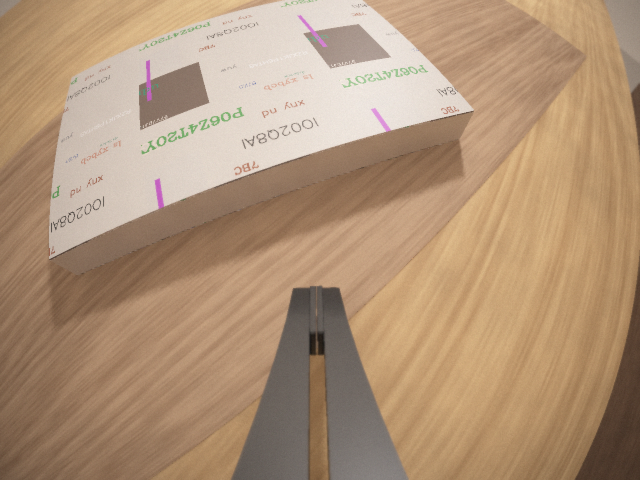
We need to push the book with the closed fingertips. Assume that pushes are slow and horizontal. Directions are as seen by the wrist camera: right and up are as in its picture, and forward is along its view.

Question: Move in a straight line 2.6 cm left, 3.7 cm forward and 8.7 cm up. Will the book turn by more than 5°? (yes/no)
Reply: yes
